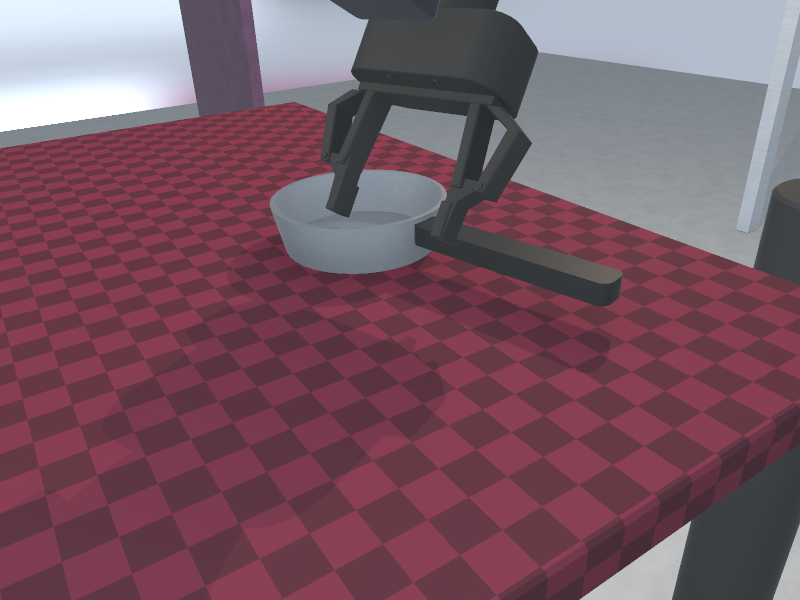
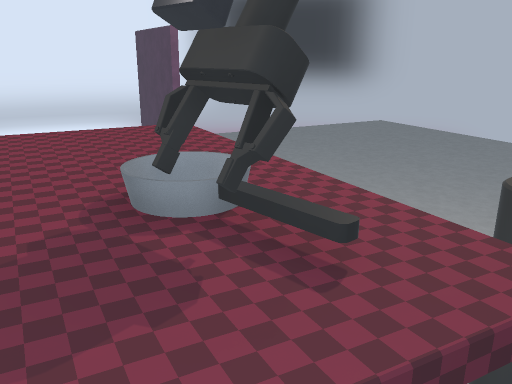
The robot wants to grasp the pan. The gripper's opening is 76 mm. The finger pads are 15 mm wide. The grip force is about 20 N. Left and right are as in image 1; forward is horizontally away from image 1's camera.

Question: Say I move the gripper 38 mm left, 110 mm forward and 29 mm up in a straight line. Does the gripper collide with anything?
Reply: No
